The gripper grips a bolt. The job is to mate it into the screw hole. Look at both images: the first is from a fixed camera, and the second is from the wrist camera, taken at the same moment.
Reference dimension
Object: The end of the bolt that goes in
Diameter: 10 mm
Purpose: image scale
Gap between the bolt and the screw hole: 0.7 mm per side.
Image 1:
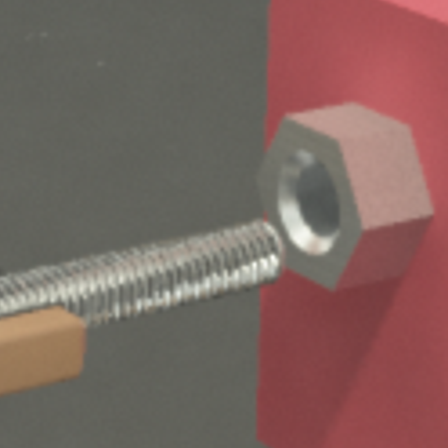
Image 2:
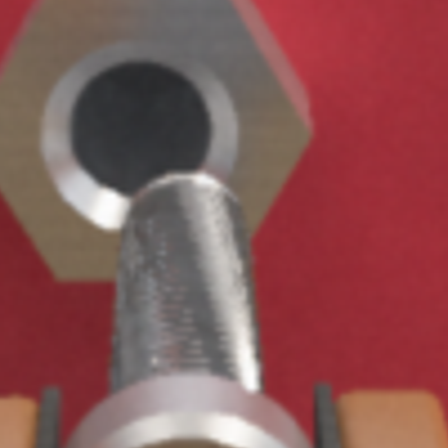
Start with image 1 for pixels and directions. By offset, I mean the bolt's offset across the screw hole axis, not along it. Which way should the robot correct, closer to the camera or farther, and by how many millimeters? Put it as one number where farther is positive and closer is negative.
+1.4 mm
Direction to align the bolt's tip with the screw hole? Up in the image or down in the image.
up
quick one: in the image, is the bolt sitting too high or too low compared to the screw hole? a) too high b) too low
b
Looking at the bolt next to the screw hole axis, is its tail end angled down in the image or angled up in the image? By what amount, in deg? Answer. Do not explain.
0°
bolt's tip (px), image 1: [266, 252]
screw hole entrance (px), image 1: [308, 202]
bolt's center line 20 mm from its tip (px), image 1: [156, 276]
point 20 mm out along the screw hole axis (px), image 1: [199, 225]
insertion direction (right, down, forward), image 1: [0.85, -0.13, 0.52]
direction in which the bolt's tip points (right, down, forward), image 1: [0.84, -0.13, 0.53]
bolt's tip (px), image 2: [184, 233]
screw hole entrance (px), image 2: [139, 137]
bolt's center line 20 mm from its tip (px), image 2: [185, 319]
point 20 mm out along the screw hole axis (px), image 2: [131, 210]
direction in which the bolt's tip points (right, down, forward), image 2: [-0.01, -0.33, 0.94]
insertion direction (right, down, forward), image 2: [0.01, -0.33, 0.94]
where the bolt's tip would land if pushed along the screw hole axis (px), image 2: [186, 195]
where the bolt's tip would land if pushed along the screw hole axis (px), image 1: [321, 240]
